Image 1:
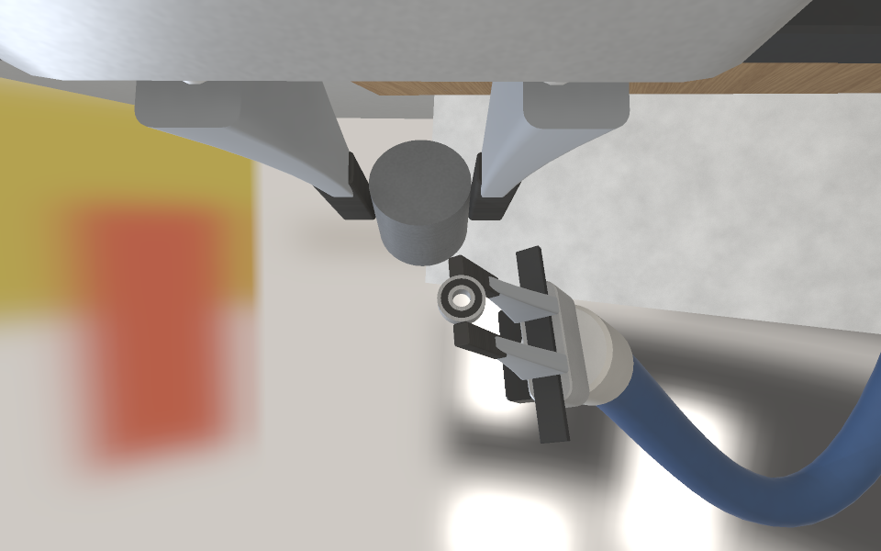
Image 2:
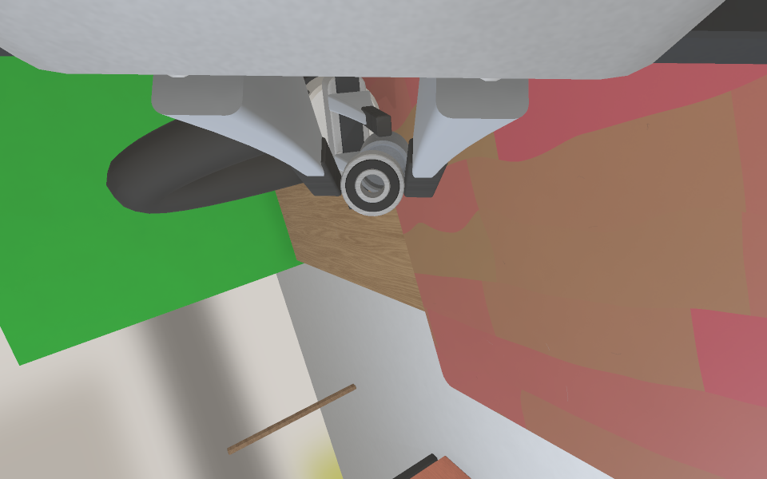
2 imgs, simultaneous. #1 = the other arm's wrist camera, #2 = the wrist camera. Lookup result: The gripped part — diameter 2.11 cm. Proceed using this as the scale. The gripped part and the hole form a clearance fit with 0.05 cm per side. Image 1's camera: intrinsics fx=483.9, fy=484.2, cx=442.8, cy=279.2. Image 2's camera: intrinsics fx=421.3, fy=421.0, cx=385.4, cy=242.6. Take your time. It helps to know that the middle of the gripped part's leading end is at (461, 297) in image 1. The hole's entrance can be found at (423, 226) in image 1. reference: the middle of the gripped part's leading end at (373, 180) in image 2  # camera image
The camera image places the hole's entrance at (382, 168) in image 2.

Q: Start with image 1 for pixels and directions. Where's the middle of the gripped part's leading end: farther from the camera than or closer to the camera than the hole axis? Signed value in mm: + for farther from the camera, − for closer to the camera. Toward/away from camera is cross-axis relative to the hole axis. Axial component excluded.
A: 1.6

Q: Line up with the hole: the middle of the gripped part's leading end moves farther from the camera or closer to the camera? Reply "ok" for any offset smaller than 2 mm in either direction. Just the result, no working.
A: ok

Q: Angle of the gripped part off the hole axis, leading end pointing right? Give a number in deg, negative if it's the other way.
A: -2

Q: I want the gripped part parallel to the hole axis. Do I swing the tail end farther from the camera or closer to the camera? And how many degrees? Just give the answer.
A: 3° closer

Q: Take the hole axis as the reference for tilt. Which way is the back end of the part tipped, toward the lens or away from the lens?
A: Away from the lens

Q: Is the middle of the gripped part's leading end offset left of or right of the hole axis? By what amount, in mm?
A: 14.0 mm right

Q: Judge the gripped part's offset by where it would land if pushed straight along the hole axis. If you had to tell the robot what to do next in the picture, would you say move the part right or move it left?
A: I'd say move it left.

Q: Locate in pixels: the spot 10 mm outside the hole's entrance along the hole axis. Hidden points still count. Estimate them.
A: (424, 241)

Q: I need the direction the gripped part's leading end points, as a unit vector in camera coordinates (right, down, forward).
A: [-0.03, -0.36, -0.93]

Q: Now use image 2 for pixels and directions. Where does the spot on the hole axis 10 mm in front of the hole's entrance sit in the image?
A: (381, 174)

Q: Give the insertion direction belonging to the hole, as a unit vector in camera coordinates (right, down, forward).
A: [0.06, -0.44, 0.89]

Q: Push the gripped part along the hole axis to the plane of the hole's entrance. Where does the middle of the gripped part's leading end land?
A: (384, 139)

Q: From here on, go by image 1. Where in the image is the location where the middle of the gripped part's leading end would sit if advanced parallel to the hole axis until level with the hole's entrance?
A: (468, 222)
